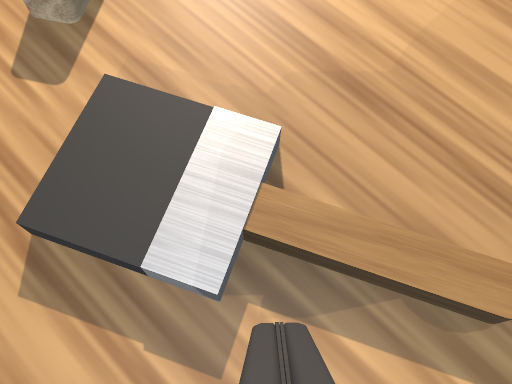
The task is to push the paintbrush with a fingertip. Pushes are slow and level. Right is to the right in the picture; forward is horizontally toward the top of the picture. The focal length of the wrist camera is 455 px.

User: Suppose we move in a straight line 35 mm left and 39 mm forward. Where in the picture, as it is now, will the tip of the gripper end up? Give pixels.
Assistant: (177, 211)

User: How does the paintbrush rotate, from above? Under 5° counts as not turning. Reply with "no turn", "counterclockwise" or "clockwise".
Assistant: clockwise

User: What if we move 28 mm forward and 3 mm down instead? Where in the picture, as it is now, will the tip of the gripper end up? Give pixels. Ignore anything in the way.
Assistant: (276, 245)

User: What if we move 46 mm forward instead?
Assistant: (276, 193)

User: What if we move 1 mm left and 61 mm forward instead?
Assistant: (274, 155)
